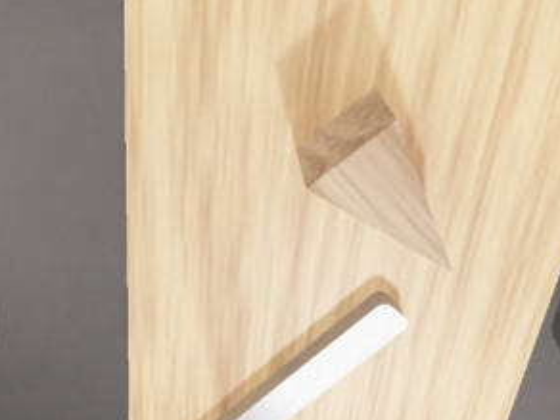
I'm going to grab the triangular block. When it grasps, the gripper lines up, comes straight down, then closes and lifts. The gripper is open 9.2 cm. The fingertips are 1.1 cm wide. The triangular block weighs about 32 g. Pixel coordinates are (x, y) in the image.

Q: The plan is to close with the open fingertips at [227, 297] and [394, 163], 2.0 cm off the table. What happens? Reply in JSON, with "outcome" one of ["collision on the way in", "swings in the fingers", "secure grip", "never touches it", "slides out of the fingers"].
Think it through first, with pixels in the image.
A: Way in: a finger hits the triangular block at [420, 183].
Answer: {"outcome": "collision on the way in"}
